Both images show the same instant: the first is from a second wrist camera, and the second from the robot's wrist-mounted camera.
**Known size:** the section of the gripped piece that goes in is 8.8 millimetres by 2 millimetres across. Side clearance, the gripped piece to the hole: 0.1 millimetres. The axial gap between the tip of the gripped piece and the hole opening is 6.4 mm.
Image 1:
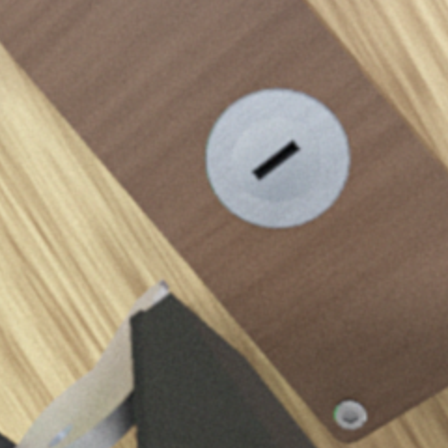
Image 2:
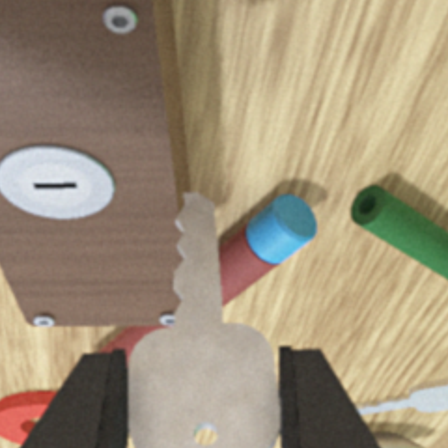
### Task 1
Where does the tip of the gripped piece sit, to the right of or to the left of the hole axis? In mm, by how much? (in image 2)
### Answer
Right, 27.3 mm
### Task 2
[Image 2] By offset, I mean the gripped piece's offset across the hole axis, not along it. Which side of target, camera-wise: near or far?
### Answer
Near.
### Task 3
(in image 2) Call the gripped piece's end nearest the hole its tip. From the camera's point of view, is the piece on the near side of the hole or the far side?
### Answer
The near side.
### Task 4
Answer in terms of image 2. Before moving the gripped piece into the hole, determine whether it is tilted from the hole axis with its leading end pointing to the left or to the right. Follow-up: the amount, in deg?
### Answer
Left, 4°
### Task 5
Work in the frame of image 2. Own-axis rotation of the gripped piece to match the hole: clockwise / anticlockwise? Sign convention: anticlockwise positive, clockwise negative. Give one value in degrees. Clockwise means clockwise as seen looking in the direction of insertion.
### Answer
0
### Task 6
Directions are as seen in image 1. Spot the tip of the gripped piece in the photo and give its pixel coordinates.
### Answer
[160, 287]
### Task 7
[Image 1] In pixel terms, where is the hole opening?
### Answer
[275, 160]
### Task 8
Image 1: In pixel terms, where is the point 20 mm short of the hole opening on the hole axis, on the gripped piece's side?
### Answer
[270, 188]
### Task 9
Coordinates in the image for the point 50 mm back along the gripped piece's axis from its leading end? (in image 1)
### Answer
[68, 446]
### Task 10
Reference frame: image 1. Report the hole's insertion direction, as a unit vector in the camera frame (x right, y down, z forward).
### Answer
[0.24, -0.24, 0.94]
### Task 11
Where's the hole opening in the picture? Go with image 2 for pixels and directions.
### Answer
[55, 185]
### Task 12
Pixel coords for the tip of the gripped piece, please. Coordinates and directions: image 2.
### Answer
[191, 195]
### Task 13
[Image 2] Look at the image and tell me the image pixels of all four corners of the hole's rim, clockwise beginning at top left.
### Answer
[32, 182], [76, 182], [78, 188], [34, 189]
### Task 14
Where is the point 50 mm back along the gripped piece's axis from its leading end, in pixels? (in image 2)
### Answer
[206, 437]
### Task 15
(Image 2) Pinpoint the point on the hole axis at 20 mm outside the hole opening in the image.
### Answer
[44, 267]
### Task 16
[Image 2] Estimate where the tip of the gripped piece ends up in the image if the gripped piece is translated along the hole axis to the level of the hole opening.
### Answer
[191, 170]
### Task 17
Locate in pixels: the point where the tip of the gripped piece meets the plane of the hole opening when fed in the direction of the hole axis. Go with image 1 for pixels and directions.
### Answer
[166, 274]
